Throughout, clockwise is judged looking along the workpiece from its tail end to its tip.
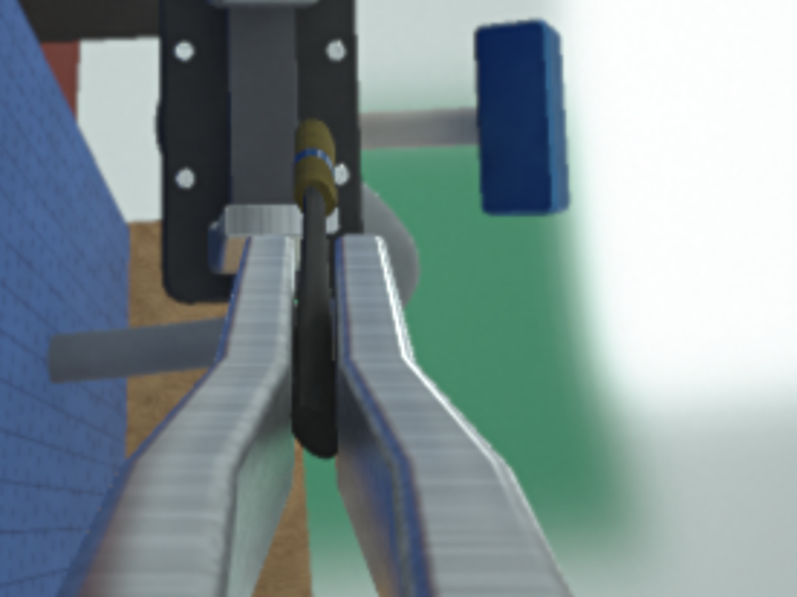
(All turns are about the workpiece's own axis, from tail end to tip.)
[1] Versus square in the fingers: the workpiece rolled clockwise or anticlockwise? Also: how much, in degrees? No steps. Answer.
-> Anticlockwise, 19°
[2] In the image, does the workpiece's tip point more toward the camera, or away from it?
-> Away
